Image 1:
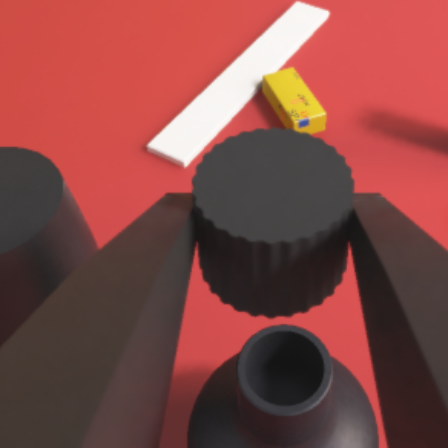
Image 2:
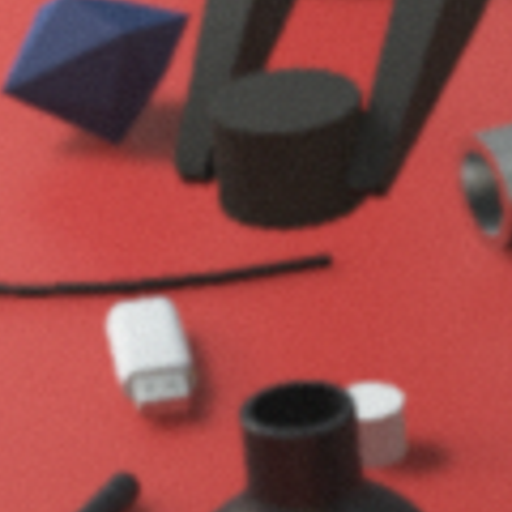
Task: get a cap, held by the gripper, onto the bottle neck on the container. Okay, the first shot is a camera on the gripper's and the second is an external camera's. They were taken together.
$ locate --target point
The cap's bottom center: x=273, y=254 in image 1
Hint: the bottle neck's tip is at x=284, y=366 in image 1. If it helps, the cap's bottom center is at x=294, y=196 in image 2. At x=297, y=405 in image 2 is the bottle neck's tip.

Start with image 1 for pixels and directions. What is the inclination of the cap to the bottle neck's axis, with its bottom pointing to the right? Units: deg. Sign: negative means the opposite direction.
0

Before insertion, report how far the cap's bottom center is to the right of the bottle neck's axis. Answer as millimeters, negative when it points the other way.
-3

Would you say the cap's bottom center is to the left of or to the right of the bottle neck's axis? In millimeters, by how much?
Left, 3 mm
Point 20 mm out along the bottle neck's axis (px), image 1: x=285, y=319
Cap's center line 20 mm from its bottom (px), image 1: x=273, y=181
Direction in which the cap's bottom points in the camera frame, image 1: [0.00, 0.80, 0.60]
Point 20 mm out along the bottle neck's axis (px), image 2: x=289, y=313
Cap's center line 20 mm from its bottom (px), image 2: x=284, y=100
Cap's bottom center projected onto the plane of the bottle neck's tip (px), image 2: x=313, y=404
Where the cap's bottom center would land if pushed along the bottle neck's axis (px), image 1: x=272, y=371

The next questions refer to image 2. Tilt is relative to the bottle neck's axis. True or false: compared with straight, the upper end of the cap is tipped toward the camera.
True

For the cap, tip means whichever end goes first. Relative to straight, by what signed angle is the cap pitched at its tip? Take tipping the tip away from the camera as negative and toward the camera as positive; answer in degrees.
-2°
